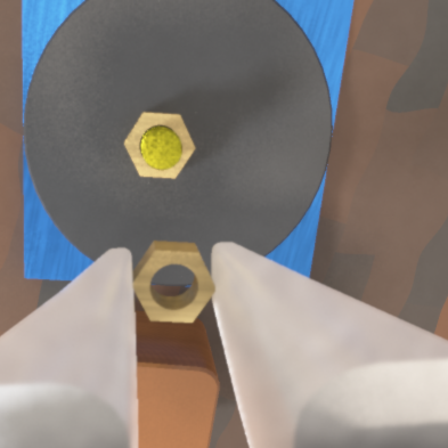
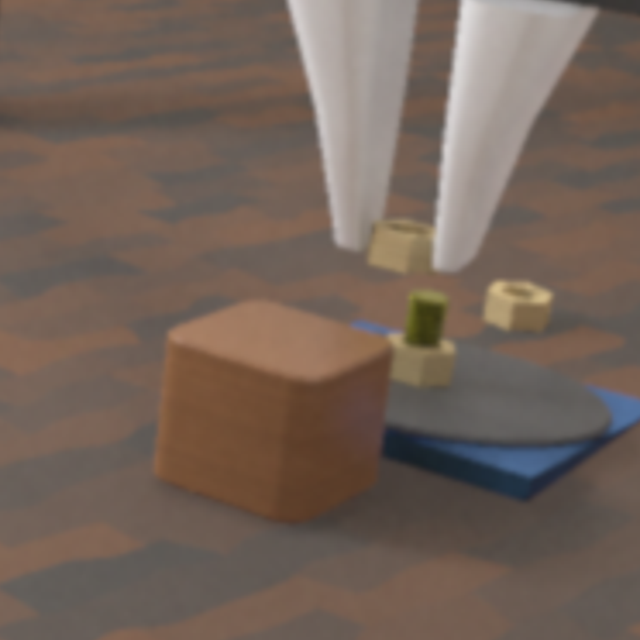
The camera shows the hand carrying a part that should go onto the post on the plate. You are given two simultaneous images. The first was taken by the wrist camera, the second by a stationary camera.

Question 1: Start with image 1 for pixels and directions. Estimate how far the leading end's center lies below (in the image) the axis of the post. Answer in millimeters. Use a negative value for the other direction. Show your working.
Leading end at (171, 275), post at (162, 149)
Gap along the axis ≈ 14.4 mm
Pushed straight on, it lands at (168, 260)
Its miss has a component of 110.8 px toward the bottom of the picture
Scale that way ≈ 3.38 px/mm
Offset = 110.8 / 3.38 = 32.8 mm
Answer: +32.8

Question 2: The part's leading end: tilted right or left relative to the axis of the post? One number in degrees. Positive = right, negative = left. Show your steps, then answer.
Leading end at (171, 275)
10 mm back along its center line: (174, 287)
If it were straight, that would be at (174, 287)
The difference has a component of 0.0 px left
At about 3.86 px/mm, that's 0.0 / 3.86 = 0.0 mm
Its back end leans asin(0.0 / 10) = 0° that way
Answer: 0
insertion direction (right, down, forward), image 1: [-0.03, -0.30, 0.95]
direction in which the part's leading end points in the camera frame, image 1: [-0.03, -0.30, 0.95]
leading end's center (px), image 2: (402, 265)
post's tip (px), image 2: (430, 295)
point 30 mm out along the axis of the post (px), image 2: (447, 194)
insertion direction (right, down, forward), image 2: [-0.14, 0.95, 0.27]
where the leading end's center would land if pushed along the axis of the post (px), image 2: (393, 315)
